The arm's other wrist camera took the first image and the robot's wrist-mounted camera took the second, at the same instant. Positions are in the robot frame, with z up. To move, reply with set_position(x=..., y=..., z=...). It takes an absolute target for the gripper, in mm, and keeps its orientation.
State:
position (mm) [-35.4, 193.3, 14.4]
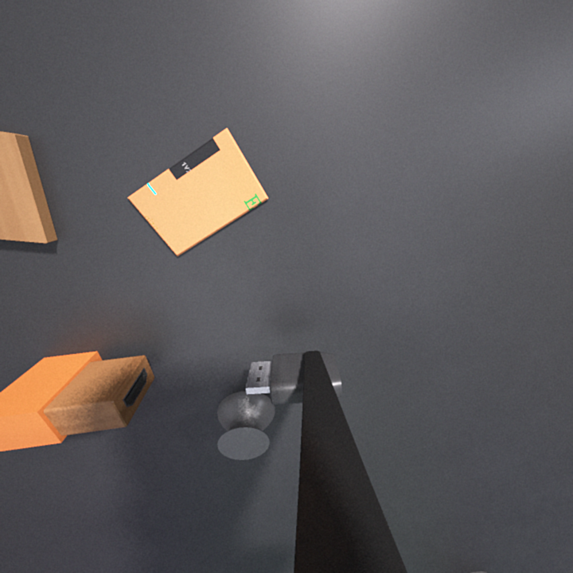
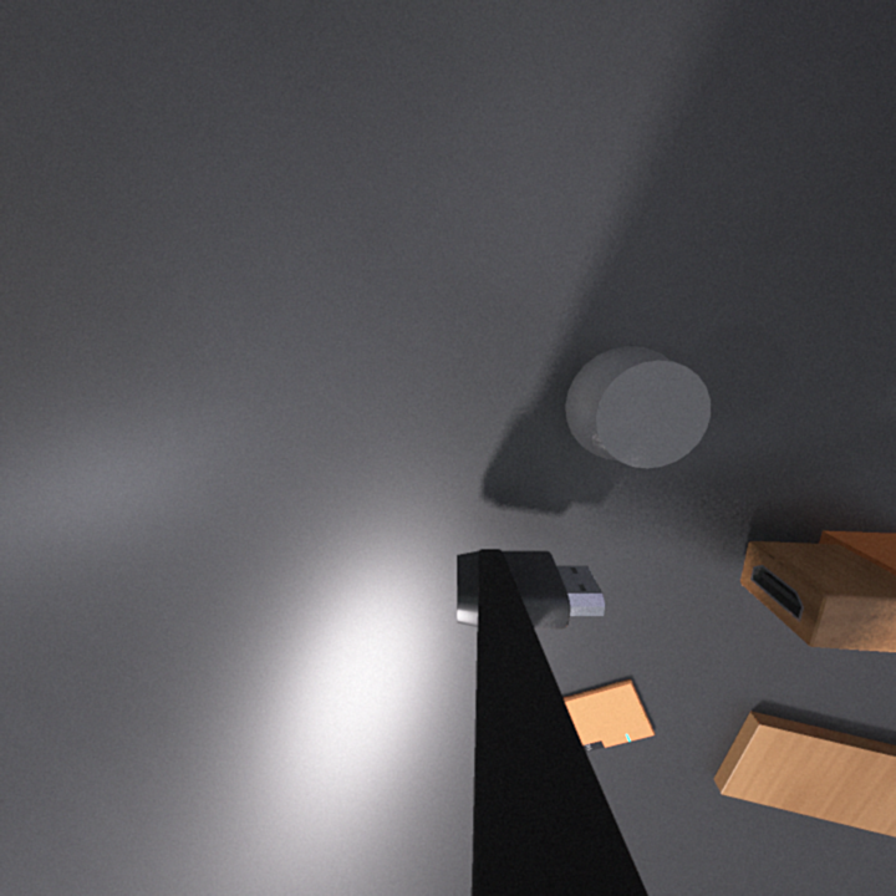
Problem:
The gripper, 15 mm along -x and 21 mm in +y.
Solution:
set_position(x=-50.4, y=214.3, z=14.4)
